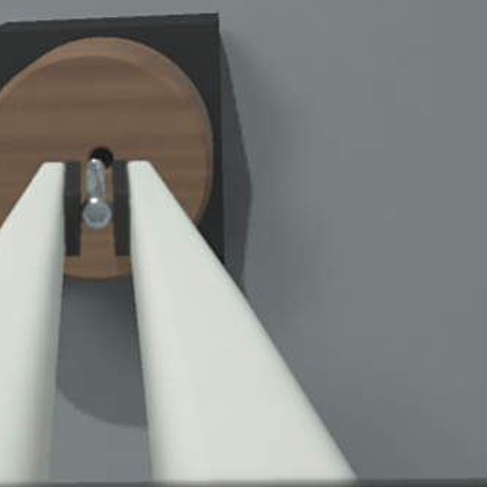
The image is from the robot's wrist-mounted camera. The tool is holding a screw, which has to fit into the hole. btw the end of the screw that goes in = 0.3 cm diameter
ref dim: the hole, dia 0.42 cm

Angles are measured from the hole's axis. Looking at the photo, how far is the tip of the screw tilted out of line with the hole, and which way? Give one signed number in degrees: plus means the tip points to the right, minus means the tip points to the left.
-6.6°

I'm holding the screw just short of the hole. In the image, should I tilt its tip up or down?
Down

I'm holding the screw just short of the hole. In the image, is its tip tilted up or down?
Up
